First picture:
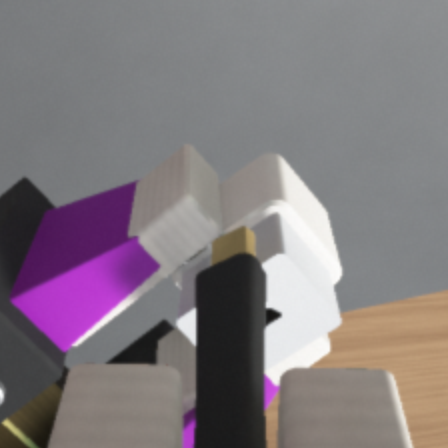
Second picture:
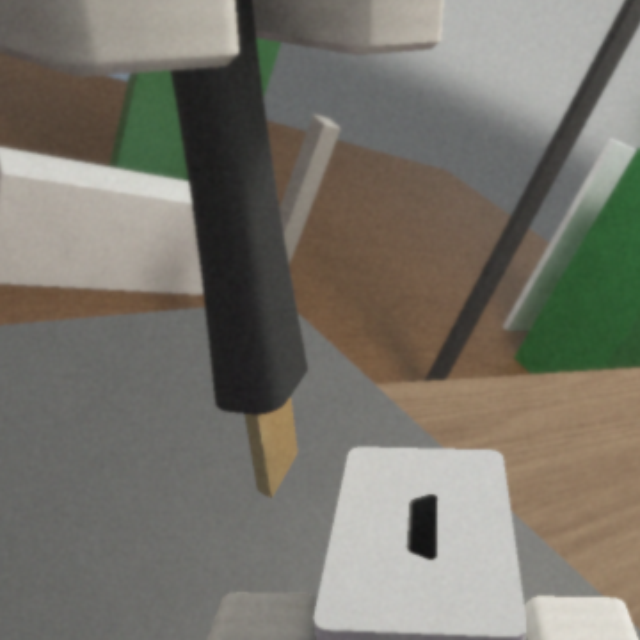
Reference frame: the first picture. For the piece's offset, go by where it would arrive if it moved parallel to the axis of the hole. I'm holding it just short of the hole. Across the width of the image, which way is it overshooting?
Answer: To the left.
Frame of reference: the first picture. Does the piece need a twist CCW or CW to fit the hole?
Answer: It needs a 9° twist CCW.
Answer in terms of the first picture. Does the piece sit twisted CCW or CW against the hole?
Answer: It sits twisted 9° CW.
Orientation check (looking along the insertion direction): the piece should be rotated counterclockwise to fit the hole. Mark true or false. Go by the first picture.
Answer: True
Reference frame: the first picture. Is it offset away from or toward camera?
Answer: Toward
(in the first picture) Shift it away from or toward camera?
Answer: Away
